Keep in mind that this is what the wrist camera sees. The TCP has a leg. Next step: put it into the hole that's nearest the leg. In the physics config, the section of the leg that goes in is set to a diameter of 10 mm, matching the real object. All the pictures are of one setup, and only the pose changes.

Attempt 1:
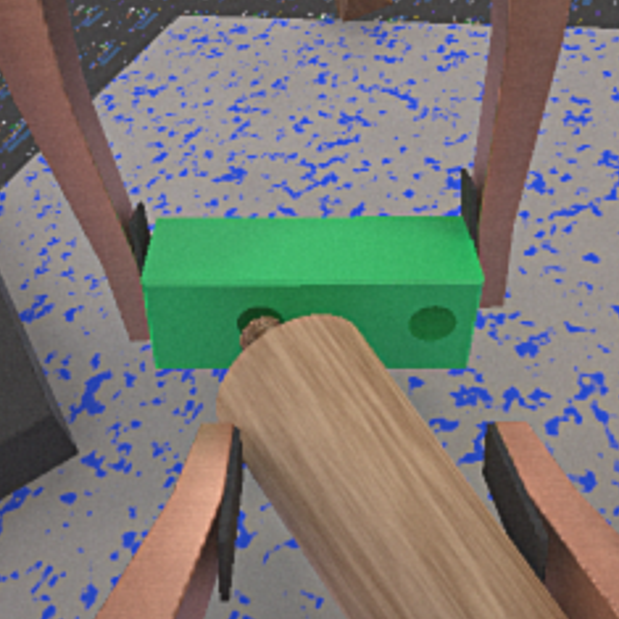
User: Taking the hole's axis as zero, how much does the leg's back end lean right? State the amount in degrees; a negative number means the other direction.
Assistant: 27
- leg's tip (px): (259, 334)
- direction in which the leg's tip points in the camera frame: [-0.46, -0.51, 0.73]

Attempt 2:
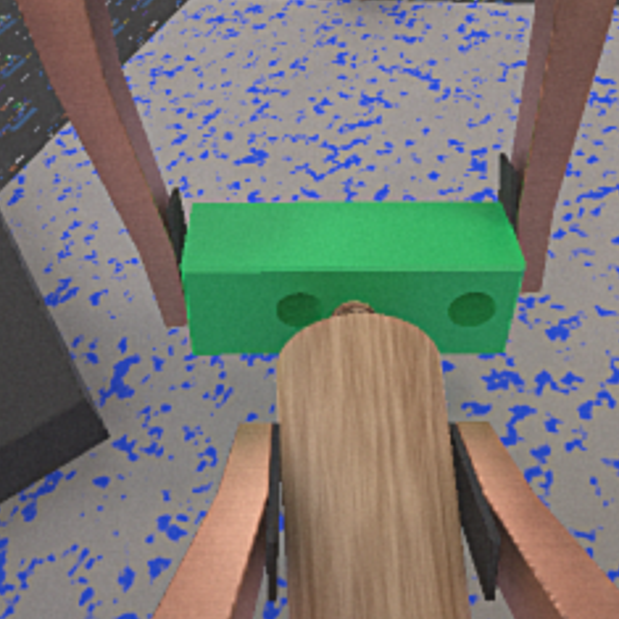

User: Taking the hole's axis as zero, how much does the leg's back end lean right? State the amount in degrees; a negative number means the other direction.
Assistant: 0
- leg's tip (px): (353, 316)
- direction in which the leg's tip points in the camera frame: [0.00, -0.62, 0.79]

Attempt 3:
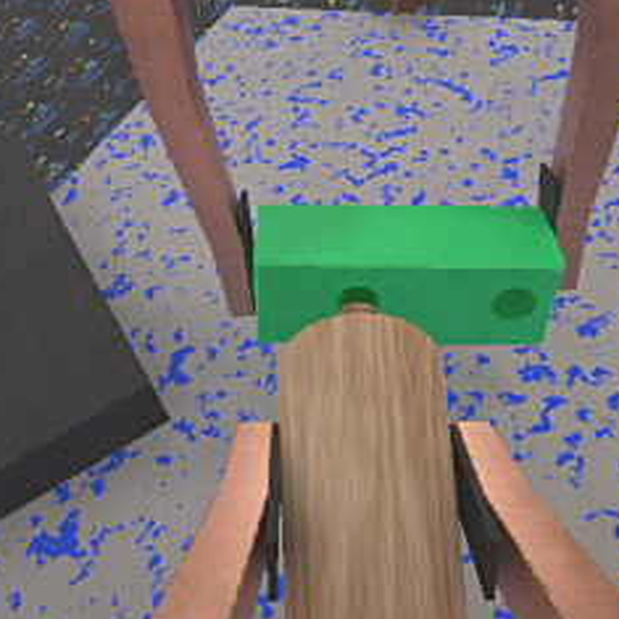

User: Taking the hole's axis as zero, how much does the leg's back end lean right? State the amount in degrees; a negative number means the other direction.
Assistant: 0
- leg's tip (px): (356, 318)
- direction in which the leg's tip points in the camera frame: [0.02, -0.60, 0.80]

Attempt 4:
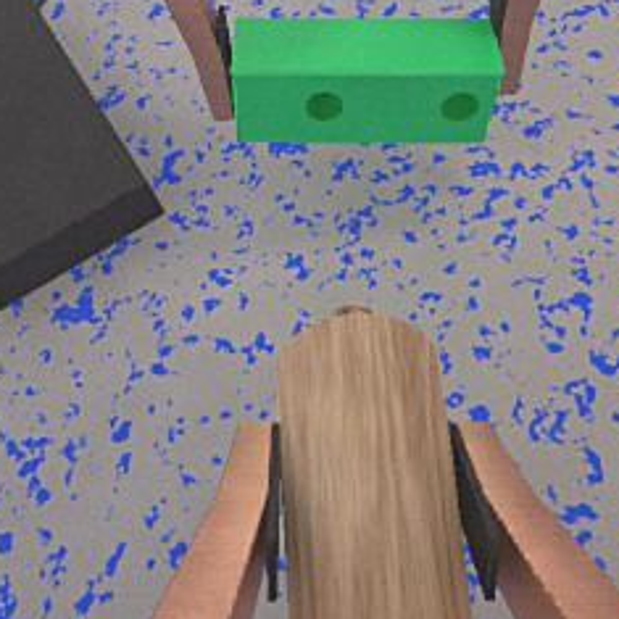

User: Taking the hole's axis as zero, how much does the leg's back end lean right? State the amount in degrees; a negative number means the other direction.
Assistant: 1
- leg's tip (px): (353, 319)
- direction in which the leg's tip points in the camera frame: [0.00, -0.60, 0.80]

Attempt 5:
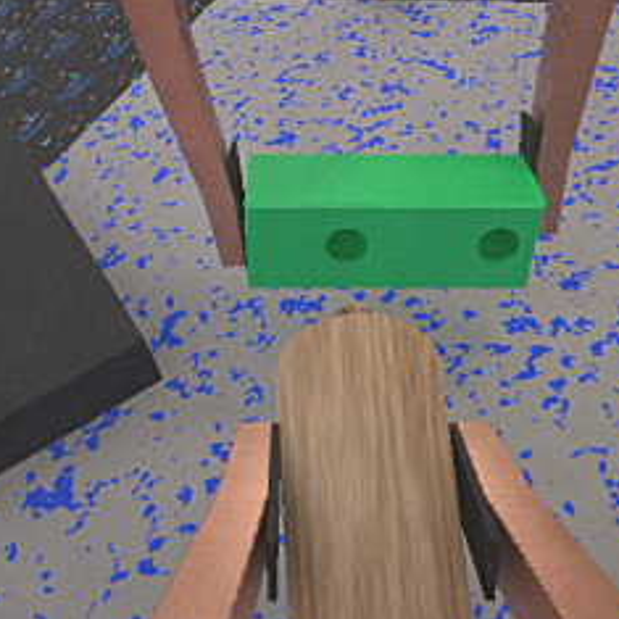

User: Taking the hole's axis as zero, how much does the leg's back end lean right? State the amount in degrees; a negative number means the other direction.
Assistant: 0
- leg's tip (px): (353, 319)
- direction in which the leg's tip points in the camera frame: [0.00, -0.60, 0.80]
